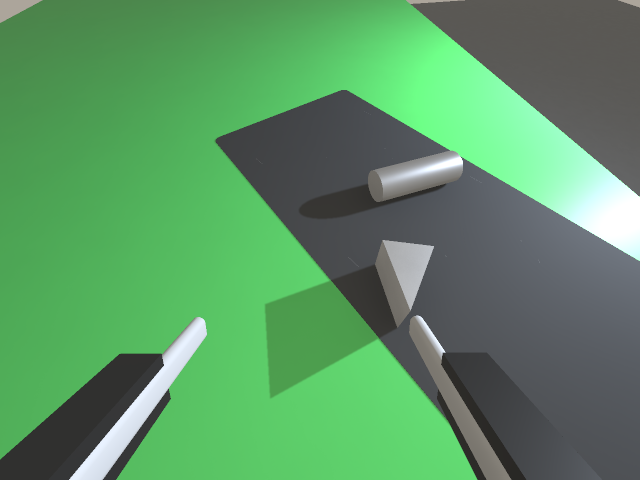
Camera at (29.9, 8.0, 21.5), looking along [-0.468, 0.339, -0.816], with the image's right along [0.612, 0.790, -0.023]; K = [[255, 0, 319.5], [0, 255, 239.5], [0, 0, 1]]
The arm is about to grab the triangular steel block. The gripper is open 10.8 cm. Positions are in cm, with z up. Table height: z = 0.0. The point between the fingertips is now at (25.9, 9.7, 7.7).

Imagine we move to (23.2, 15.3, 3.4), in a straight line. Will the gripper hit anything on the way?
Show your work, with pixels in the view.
Path of the gripper's tip: (307, 325) to (345, 271)
Height above the table: 7.7 cm to 3.4 cm
After 5.8 cm, a finger hits the triangular steel block at (418, 288).
Answer: Yes

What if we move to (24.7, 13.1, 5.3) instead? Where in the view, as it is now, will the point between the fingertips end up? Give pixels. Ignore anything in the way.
(337, 290)

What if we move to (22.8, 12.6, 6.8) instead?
(314, 264)
